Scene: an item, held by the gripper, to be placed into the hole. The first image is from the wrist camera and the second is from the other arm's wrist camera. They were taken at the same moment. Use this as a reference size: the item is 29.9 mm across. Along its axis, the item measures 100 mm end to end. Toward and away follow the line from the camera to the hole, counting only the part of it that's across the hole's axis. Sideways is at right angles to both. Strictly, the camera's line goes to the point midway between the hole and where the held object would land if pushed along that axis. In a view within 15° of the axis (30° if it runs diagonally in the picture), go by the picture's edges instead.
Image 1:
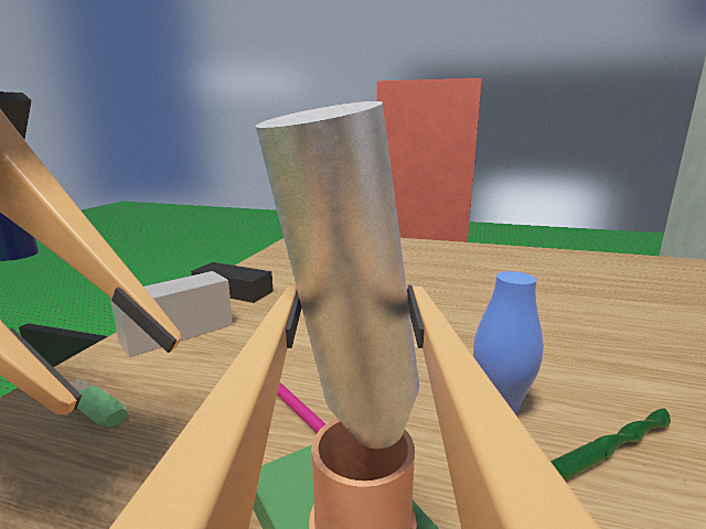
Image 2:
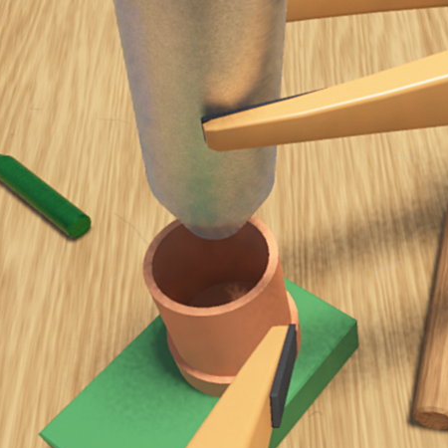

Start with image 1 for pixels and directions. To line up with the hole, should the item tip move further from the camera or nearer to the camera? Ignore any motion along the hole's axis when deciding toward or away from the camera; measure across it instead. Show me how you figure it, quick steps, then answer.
Image 1: bottom at [379, 429], hole at [363, 446]
Image 2: bottom at [214, 213], hole at [210, 258]
Let g be the gap along the axis, d the offset away from image 1's camera, and s the offset to the right in image 1
s ≈ 5.5 mm
In image 1 it looks 5.3 mm out along the axis: 0.76 g + 0.65 d - 0.01 s = 5.3
In image 2 it looks 4.5 mm across the axis (right is positive): -1.0 d + 0.02 s = 4.5
Solving: g = 10.8 mm, d = -4.4 mm
Answer: further

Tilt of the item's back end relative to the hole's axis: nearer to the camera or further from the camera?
nearer

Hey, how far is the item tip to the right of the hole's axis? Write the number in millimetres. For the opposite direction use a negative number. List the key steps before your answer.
Bottom at [379, 429], hole at [363, 446]
Gap along the axis ≈ 10.9 mm
Pushed straight in, it lands at [378, 455]
Its miss has a component of 15.9 px to the right
Scale that way ≈ 2.91 px/mm
Offset = 15.9 / 2.91 = 5.5 mm
Answer: 5.5

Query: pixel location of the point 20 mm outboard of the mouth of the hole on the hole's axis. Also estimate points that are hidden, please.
[363, 397]

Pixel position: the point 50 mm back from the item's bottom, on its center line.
[354, 299]

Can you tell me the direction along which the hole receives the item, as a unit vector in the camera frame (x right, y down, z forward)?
[0.00, 0.95, 0.32]

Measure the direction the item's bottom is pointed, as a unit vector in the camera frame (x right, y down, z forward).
[0.16, 0.89, 0.43]

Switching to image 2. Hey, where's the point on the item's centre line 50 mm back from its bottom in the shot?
[206, 71]

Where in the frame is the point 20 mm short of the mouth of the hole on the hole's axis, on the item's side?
[194, 209]

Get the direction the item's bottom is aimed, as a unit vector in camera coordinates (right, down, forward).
[-0.17, 0.46, 0.87]

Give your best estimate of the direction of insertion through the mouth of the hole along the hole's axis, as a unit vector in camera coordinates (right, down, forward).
[0.01, 0.55, 0.83]

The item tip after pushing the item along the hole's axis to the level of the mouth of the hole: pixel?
[222, 239]

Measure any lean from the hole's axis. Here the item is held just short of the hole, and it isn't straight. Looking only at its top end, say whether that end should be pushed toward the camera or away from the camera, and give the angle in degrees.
Away from the camera, 9°

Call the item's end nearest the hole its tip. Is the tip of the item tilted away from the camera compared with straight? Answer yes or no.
yes
